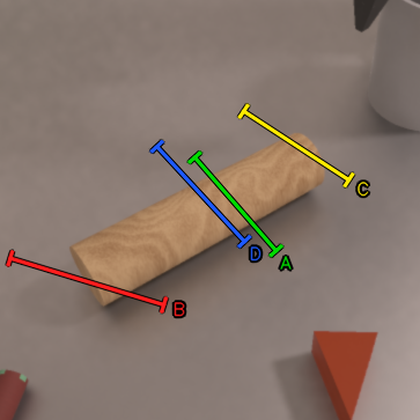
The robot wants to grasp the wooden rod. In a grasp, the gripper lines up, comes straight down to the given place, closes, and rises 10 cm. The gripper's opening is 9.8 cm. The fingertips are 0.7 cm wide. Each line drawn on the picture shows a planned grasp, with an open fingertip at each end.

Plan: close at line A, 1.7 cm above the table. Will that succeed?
Yes.
